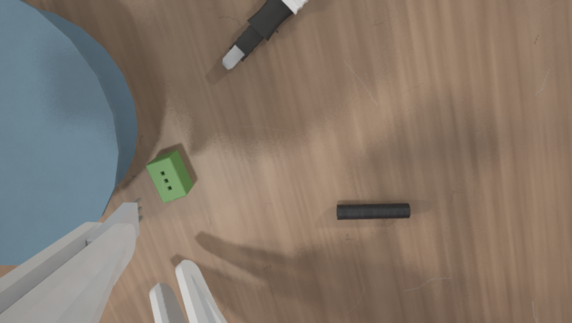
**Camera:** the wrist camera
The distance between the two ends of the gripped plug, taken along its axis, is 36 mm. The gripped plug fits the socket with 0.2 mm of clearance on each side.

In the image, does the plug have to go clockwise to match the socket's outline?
No.

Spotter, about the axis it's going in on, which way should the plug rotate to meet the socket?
Counterclockwise

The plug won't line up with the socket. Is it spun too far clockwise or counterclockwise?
It's spun 22° too far clockwise.
